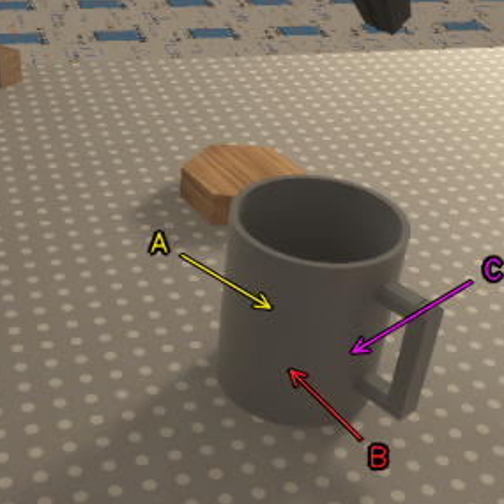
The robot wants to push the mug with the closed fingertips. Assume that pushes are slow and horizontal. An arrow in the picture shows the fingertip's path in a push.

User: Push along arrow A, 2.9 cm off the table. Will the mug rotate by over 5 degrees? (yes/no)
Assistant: no
